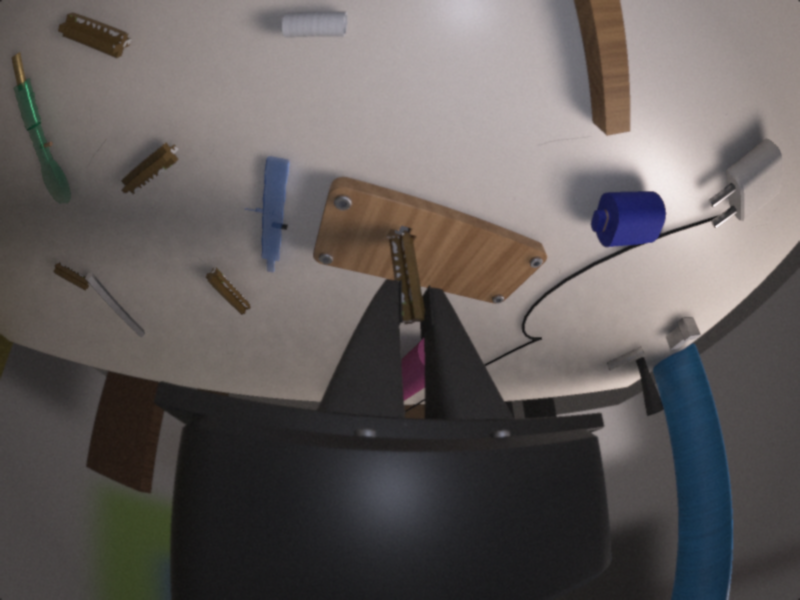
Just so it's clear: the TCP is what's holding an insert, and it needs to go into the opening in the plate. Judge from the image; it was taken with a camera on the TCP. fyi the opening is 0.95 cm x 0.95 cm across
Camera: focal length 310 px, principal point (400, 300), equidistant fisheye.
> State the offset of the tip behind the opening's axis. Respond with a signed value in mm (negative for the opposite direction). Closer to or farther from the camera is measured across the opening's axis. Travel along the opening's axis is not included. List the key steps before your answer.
Tip at (400, 238), opening at (401, 236)
Gap along the axis ≈ 1.6 mm
Pushed straight in, it lands at (400, 235)
Its miss has a component of 0.9 px toward the viewer
Scale that way ≈ 1.97 px/mm
Offset = 0.9 / 1.97 = 0.5 mm
Answer: -0.5

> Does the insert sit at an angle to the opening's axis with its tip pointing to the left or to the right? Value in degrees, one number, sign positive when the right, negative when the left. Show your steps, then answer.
Tip at (400, 238)
30 mm back along its center line: (412, 319)
If it were straight, that would be at (402, 307)
The difference has a component of 10.6 px to the right
At about 3.14 px/mm, that's 10.6 / 3.14 = 3.4 mm
Its tail end leans asin(3.4 / 30) = 7° that way, so its tip points to the left
Answer: -7

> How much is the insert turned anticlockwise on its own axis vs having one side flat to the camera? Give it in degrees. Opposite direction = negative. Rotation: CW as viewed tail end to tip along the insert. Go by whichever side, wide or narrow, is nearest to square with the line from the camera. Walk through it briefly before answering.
Across its tip, its midline runs from (390, 237) to (411, 239)
Square to the camera, that would run from (389, 240) to (412, 237)
So it's rolled about 27° clockwise
Answer: -27

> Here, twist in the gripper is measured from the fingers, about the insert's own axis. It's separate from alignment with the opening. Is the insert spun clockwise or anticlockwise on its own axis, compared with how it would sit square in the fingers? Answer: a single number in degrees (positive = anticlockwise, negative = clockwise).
-6

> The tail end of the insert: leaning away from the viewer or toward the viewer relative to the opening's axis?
away

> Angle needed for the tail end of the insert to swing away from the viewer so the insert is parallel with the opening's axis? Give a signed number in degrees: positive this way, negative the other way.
-20

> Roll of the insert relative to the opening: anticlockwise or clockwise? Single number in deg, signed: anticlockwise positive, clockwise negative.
0
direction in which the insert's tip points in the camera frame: [-0.13, -0.96, 0.26]
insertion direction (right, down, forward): [-0.02, -0.82, 0.57]
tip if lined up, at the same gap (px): (401, 239)
